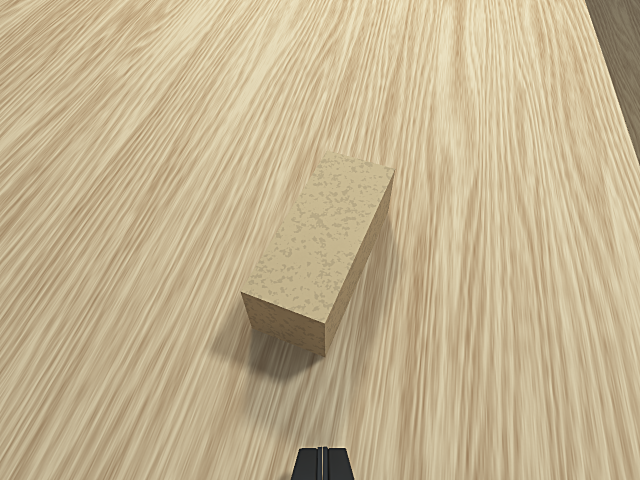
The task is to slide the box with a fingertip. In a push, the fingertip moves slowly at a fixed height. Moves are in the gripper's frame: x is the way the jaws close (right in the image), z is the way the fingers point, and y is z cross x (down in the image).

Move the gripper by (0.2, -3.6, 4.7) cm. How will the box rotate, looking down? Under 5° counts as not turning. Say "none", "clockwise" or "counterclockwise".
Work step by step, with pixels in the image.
The push goes from (322, 458) to (327, 303).
In the image, it goes mostly up.
The center of mass is at (326, 245). Projected to the push's height, it's at (326, 253).
The push's line passes through the center of mass.
Pushing up, through the center of mass, slides it with almost no turn.
Answer: none
